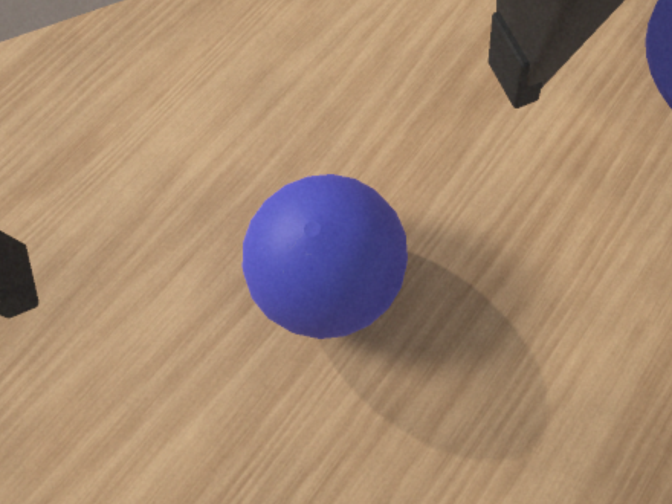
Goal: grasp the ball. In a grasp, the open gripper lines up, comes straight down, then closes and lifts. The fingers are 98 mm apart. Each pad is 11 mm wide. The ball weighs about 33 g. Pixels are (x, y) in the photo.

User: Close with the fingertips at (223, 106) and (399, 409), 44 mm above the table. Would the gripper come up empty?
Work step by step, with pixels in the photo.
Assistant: Way in: clear.
The fingers overlap it by 3 mm from their tips.
They meet a corner or a slope.
That's too steep for friction to hold.
Answer: Yes
